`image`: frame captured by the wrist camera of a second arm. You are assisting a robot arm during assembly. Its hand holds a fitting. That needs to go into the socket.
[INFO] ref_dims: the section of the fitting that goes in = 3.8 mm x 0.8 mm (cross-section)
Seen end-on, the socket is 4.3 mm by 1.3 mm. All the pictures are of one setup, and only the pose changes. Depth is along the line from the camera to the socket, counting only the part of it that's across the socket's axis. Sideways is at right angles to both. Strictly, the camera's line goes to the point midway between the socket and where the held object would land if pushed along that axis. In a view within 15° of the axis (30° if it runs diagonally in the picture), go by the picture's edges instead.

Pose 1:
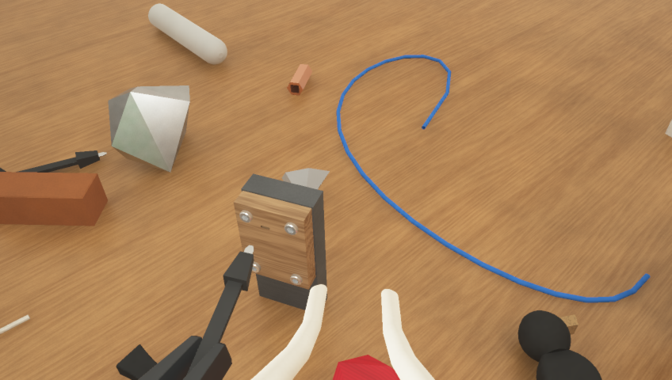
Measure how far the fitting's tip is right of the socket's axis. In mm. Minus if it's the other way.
-0.6
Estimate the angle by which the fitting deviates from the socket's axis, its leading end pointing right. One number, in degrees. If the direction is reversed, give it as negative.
-10
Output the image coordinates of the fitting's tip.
(251, 245)

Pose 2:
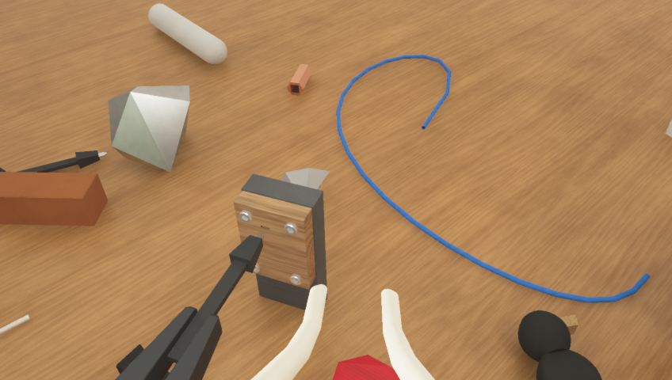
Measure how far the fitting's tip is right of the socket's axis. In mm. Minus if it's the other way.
0.0
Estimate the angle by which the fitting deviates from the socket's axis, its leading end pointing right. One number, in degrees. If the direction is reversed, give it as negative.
0
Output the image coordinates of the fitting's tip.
(262, 231)

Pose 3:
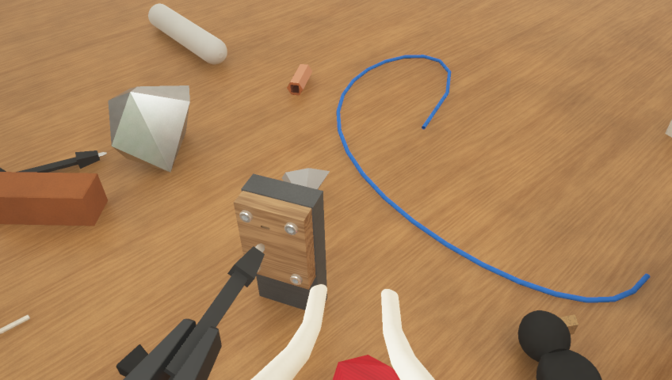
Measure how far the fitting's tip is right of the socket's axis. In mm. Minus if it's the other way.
3.0
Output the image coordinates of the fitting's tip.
(262, 244)

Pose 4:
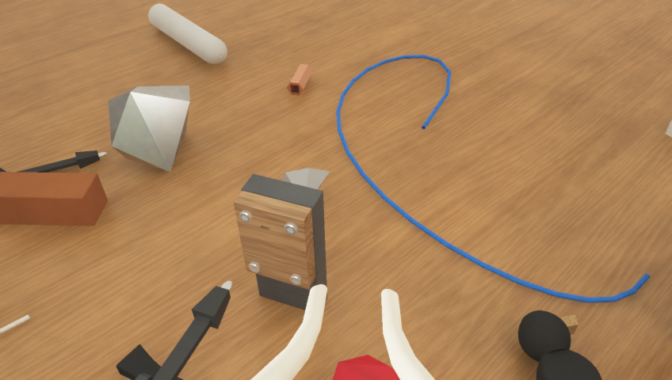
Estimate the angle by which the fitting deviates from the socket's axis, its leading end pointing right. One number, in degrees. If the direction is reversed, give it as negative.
0
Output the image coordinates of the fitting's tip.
(230, 281)

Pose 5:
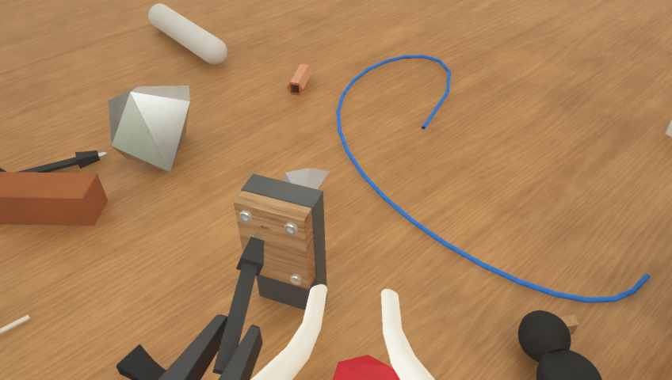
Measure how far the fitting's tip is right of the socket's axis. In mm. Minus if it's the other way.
-1.1
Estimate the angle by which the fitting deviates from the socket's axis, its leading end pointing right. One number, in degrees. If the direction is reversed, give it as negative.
-14
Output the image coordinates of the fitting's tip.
(258, 232)

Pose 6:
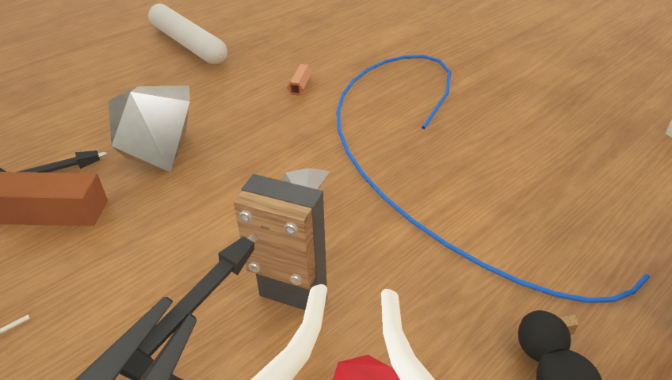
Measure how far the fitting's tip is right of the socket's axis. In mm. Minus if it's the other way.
-1.2
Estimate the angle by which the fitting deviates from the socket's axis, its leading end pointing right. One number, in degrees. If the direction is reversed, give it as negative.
9
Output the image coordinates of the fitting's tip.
(256, 234)

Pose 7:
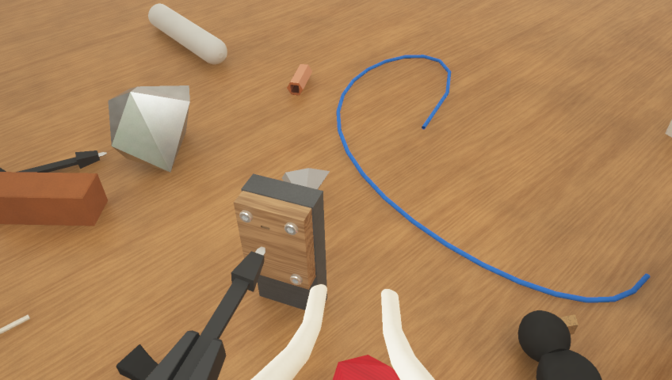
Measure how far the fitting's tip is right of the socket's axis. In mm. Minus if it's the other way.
3.8
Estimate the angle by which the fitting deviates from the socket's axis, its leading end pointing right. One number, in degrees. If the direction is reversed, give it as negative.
-2
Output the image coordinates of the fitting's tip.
(263, 247)

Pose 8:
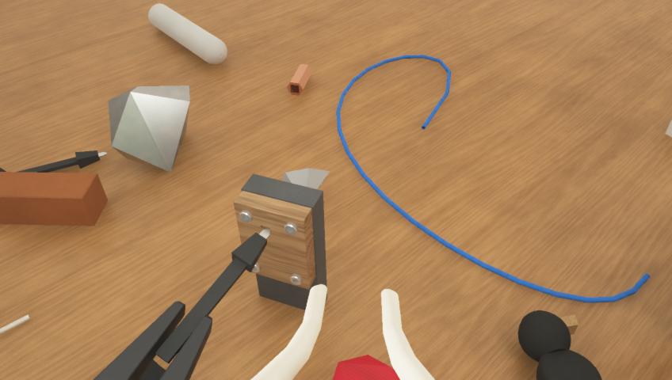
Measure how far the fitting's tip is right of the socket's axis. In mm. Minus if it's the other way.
1.6
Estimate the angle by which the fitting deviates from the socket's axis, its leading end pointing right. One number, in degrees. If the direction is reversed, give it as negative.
5
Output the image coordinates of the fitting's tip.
(269, 229)
